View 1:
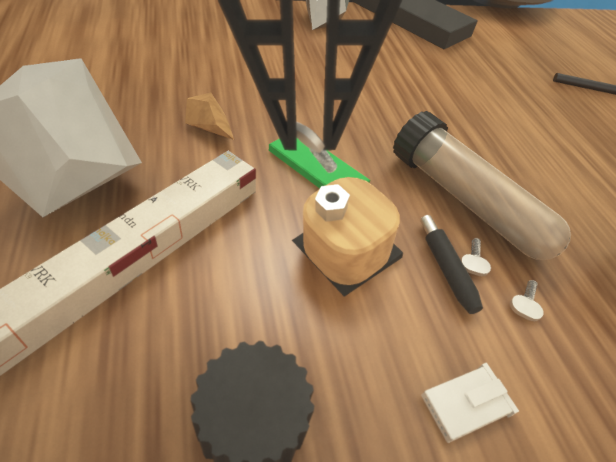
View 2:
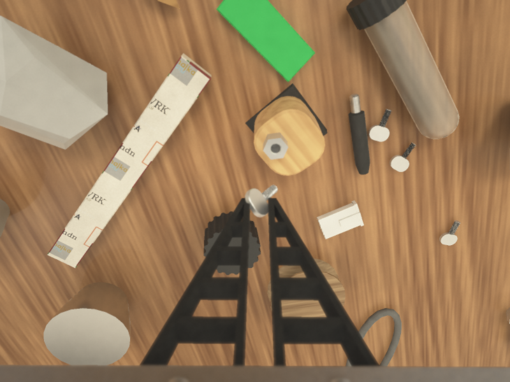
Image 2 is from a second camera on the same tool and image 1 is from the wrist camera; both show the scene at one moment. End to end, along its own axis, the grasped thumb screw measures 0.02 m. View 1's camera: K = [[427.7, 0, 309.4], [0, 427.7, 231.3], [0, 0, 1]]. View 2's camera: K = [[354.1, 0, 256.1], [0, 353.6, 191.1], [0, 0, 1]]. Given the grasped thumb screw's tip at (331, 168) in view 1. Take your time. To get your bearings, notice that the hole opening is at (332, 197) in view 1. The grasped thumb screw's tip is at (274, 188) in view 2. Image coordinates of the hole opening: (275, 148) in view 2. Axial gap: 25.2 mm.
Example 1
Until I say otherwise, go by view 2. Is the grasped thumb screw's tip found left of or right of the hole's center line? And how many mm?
Left, 2.4 mm
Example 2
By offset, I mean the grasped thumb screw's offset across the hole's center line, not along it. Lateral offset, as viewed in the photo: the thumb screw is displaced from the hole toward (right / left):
Left
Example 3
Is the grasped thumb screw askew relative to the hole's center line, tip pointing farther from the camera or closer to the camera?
Farther
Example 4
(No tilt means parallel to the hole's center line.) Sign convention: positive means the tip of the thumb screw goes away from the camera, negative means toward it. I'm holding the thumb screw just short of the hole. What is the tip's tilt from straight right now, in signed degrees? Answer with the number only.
6
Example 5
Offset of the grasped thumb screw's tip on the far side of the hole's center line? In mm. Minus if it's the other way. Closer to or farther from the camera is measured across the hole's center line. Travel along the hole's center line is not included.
8.6
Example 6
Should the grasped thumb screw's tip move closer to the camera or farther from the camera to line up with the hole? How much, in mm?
Closer, 8.6 mm
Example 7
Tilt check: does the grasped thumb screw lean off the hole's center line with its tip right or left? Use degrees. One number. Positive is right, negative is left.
31
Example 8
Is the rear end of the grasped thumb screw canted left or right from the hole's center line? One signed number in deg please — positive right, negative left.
-31
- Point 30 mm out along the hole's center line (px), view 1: (336, 137)
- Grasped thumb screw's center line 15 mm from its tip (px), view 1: (307, 137)
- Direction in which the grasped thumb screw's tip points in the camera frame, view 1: [0.52, 0.51, 0.69]
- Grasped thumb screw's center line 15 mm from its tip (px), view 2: (257, 202)
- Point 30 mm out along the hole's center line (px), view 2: (278, 176)
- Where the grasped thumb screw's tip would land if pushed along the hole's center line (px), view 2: (272, 164)
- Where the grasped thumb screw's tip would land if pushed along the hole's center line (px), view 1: (329, 215)
